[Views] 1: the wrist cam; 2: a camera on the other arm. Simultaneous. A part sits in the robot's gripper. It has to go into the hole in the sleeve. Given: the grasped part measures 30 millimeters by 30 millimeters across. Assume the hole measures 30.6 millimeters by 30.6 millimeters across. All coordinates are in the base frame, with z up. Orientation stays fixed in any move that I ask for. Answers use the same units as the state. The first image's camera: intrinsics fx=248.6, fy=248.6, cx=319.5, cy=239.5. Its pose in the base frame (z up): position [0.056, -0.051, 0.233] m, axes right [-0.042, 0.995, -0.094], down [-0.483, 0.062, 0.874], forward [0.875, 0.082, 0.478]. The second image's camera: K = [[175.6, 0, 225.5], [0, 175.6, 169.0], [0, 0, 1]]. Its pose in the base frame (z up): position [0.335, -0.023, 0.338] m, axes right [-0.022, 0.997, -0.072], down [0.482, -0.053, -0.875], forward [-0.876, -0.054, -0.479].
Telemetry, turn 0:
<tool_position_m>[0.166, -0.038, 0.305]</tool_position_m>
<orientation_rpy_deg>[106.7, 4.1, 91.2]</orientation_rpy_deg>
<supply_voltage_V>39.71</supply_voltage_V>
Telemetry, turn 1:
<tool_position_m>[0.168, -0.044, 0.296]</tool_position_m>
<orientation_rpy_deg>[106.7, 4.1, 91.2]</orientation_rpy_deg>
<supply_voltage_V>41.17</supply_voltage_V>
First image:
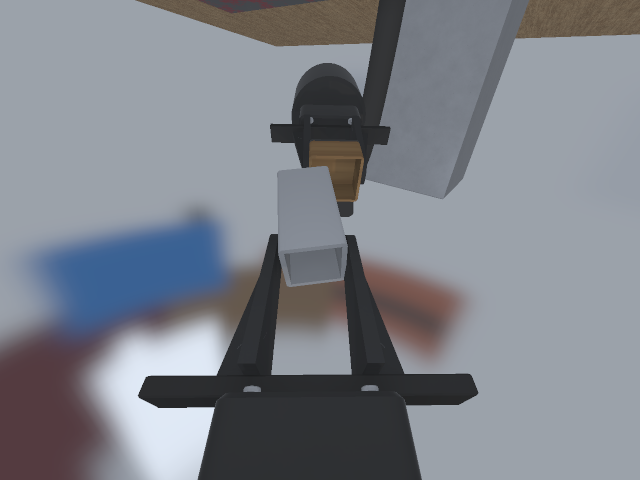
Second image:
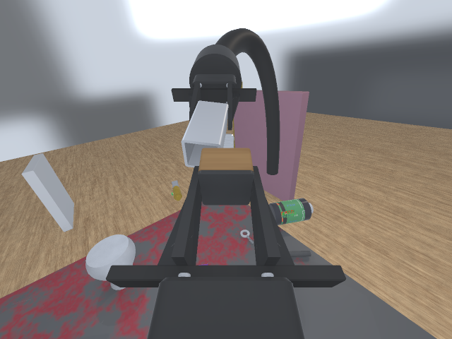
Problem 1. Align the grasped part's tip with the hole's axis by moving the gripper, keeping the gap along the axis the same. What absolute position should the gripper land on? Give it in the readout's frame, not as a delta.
[0.168, -0.025, 0.295]
